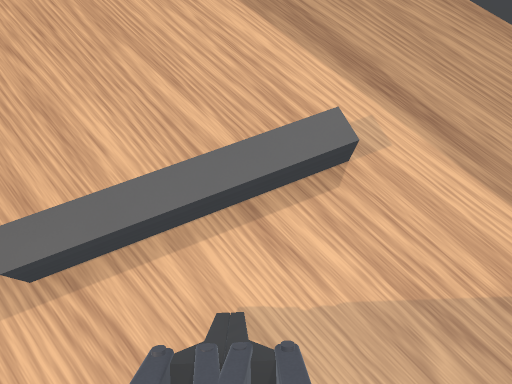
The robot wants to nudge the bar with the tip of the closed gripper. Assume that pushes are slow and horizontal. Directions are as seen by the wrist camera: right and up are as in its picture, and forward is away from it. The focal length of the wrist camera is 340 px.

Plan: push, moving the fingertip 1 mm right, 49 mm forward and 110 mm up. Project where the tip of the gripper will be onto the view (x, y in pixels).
[238, 93]

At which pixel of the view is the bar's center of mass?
[191, 190]

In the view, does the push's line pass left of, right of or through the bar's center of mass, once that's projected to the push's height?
Right of it

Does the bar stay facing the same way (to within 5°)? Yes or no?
No

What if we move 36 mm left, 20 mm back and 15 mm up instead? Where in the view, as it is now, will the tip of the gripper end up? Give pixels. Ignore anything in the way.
[125, 304]

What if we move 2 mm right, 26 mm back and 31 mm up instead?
[229, 265]

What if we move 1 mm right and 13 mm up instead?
[233, 293]
